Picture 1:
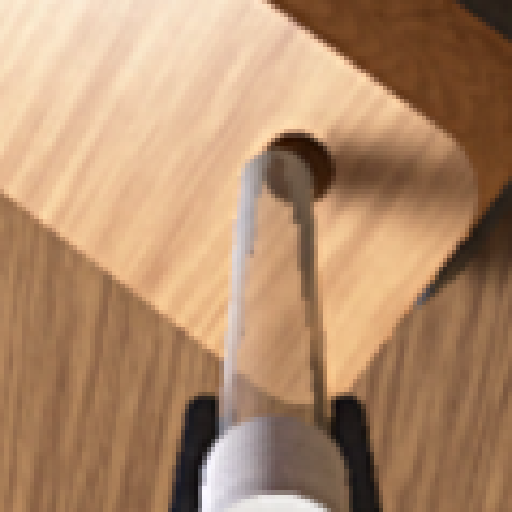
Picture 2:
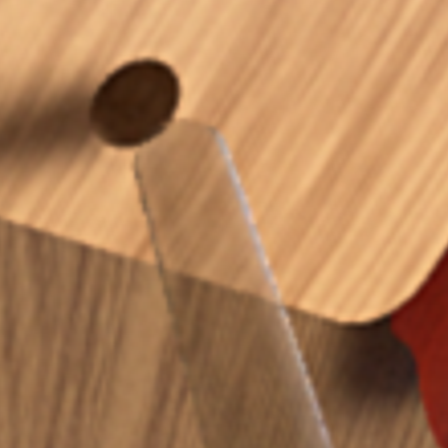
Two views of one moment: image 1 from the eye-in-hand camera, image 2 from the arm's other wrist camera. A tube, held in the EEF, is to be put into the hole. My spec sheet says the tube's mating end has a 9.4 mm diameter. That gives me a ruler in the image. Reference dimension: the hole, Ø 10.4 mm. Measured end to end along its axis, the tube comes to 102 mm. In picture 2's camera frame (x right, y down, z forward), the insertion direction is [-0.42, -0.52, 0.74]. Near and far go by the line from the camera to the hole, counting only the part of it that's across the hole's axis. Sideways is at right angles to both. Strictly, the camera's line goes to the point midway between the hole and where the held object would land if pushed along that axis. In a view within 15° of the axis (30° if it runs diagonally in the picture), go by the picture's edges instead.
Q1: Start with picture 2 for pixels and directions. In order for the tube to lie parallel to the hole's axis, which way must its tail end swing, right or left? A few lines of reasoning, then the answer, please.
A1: Leading end at (179, 156)
30 mm back along its center line: (238, 350)
If it were straight, that would be at (345, 330)
The difference has a component of 91.0 px left
At about 12.03 px/mm, that's 91.0 / 12.03 = 7.6 mm
Its tail end leans asin(7.6 / 30) = 15° that way, so its leading end points right
Final answer: Right
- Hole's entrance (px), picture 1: (297, 168)
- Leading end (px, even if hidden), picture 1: (275, 183)
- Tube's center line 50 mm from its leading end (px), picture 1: (275, 316)
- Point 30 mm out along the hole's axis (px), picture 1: (218, 231)
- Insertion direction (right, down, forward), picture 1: [0.32, -0.35, 0.88]
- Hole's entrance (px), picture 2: (135, 103)
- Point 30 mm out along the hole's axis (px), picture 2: (288, 261)
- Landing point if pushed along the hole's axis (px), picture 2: (134, 109)
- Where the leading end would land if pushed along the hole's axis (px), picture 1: (298, 164)
